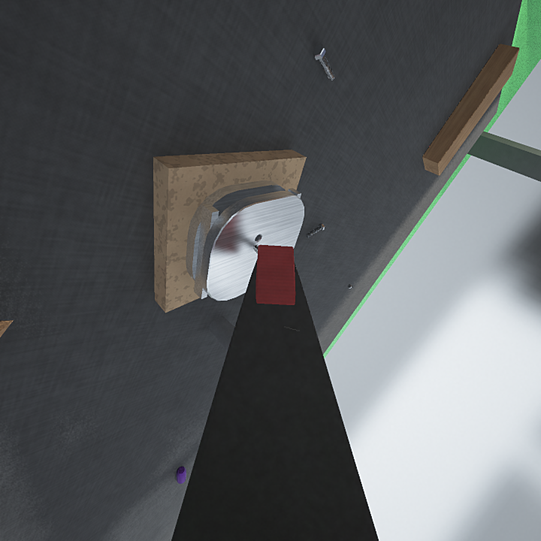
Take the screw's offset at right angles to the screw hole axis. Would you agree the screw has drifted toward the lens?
No
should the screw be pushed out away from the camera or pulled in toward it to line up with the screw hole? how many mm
pulled in toward the camera, 2.0 mm
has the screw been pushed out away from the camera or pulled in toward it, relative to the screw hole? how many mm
pushed out away from the camera, 2.0 mm
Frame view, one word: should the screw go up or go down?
up
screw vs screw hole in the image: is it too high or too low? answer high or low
low
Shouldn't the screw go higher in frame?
Yes
